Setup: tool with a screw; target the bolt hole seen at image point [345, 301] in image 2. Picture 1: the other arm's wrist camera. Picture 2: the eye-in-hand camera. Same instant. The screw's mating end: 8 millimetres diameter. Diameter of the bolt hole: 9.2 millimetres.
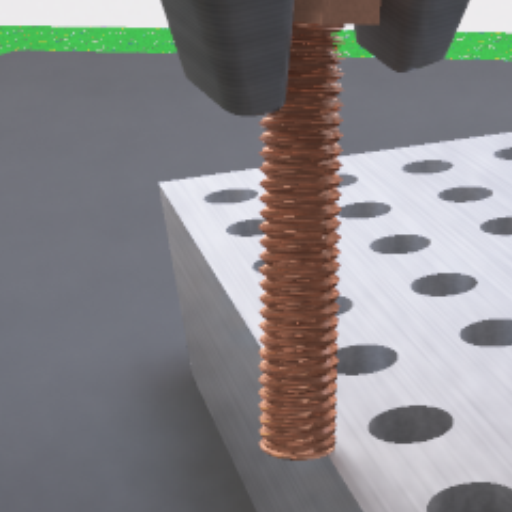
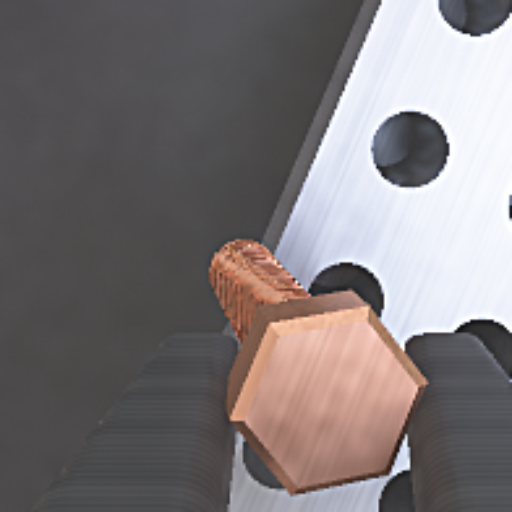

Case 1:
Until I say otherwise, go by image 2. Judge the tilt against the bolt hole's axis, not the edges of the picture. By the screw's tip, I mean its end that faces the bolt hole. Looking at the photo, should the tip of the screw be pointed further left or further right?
It should be pointed further right.
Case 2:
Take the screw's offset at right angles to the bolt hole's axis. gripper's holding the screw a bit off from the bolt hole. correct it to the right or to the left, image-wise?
to the right
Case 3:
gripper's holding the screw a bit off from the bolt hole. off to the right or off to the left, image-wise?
to the left
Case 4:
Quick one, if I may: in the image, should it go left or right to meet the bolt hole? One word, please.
right
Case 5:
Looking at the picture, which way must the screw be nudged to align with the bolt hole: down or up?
Down
